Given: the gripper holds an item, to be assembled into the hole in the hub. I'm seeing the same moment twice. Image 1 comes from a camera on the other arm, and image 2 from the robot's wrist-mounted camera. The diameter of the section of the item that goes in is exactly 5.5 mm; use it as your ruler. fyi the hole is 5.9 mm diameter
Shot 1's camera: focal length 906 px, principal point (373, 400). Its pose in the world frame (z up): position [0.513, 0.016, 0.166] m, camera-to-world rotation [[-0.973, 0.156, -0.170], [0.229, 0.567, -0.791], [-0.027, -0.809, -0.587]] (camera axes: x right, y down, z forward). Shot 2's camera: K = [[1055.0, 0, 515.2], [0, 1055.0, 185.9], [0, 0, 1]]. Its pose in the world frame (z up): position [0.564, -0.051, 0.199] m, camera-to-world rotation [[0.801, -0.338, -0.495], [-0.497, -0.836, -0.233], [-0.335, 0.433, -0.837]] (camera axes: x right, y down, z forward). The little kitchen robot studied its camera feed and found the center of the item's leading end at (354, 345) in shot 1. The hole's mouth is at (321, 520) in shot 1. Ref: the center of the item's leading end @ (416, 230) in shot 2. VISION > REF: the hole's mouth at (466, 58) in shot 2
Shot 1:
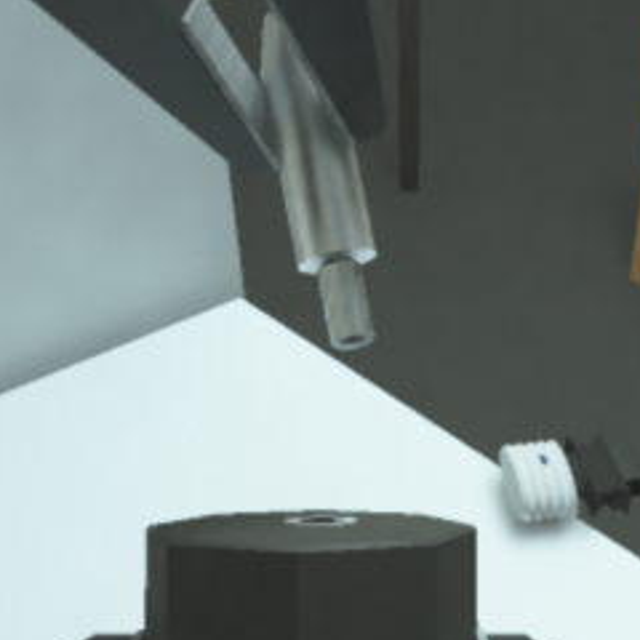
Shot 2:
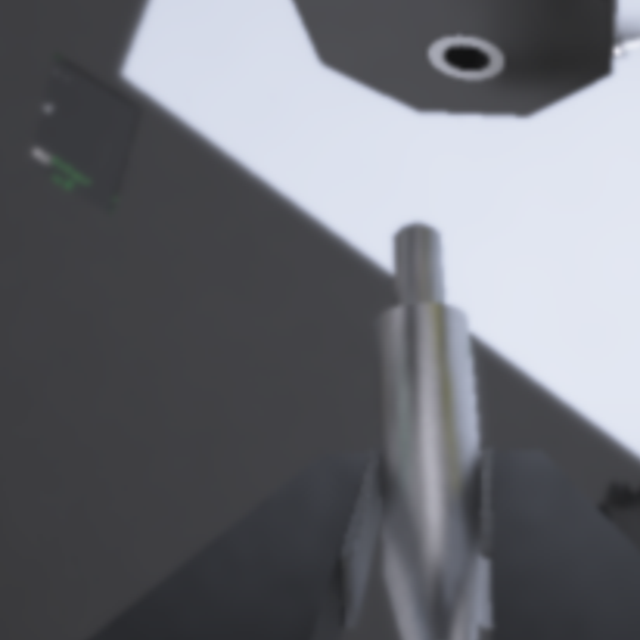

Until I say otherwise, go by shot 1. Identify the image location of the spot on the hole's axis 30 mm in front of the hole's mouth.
(321, 278)
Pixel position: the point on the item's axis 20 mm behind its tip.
(323, 192)
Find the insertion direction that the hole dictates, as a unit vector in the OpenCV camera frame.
[0.00, 1.00, -0.03]
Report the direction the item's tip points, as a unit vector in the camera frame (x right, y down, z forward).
[0.20, 0.98, -0.08]
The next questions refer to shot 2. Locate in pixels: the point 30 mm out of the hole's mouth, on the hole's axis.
(431, 292)
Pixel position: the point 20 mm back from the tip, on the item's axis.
(426, 402)
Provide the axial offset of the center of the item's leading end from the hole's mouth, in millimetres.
22 mm
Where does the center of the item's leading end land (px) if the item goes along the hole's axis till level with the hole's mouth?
(442, 68)
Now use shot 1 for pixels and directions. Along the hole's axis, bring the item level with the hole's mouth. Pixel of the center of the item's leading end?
(353, 519)
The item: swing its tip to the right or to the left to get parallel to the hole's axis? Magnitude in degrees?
Left, 11°
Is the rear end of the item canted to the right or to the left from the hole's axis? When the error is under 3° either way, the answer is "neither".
Left
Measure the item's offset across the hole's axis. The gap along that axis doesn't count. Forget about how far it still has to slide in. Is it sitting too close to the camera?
No
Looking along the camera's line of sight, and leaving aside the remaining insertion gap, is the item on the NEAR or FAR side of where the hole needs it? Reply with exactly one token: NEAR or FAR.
FAR
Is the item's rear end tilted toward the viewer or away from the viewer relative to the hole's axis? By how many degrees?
Away, 4°
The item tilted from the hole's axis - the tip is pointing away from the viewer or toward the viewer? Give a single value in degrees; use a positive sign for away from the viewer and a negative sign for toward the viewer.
-4
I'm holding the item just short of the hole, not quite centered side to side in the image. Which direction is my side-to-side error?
Rightward.
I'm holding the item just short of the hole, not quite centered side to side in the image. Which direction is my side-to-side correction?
Leftward.
